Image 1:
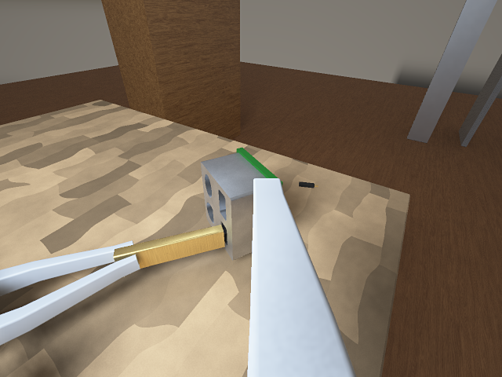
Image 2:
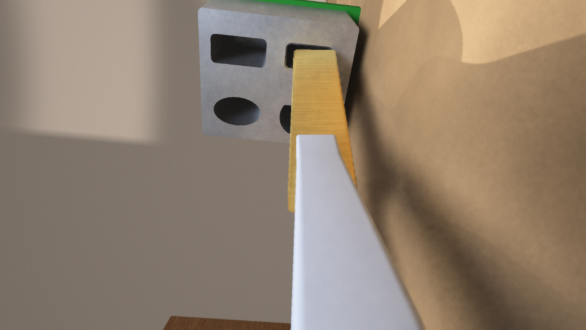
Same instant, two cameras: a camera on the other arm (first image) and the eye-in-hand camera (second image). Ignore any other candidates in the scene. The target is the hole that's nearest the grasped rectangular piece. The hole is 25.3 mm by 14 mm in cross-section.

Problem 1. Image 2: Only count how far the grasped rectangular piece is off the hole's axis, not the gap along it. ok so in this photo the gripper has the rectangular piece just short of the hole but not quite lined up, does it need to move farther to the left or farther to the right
farther to the left

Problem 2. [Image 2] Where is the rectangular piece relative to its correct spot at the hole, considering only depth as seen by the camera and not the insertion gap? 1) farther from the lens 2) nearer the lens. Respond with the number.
1

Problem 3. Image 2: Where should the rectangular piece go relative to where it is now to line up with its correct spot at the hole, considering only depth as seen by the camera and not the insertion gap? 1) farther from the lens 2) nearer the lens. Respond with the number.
2

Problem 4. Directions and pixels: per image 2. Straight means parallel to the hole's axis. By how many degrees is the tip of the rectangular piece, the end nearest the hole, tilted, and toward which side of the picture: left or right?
3° to the right

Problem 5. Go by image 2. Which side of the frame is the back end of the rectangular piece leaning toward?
Left

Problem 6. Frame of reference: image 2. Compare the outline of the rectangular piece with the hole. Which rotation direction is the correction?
Clockwise

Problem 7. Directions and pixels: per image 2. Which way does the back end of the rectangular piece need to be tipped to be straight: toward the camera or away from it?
The back end needs to be tipped toward the camera.

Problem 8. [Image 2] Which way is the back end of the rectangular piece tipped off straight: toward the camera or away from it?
The back end is tipped away from the camera.

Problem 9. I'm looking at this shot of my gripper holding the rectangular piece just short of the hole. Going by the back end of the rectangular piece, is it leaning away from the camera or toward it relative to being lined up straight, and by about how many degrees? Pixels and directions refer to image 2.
Away from the camera, 10°
